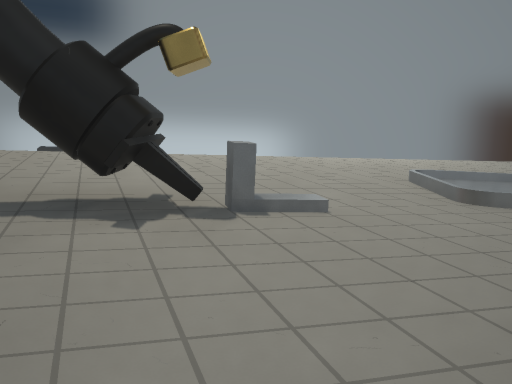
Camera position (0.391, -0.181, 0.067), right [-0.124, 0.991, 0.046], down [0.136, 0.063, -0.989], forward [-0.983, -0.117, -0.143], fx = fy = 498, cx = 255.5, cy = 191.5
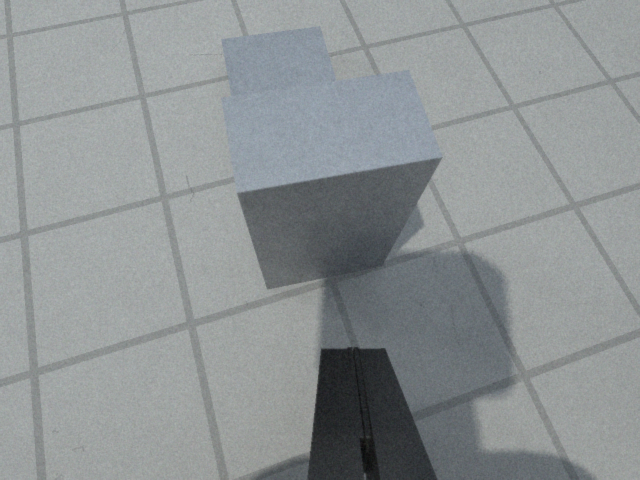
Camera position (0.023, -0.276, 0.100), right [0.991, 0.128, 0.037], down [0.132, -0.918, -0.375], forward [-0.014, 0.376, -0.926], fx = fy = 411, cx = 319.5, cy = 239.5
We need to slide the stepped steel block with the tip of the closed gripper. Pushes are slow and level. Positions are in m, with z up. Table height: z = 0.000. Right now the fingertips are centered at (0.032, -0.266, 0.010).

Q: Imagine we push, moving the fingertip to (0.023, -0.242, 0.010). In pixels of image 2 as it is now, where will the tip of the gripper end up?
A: (323, 252)

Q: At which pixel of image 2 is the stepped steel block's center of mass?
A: (307, 164)

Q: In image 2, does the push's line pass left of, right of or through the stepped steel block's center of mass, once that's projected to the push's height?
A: Through it

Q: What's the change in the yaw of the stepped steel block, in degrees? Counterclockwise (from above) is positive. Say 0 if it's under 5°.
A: 0

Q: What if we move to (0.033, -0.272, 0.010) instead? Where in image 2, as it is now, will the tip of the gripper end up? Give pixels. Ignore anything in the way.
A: (353, 392)

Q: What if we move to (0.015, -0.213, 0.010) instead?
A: (306, 144)
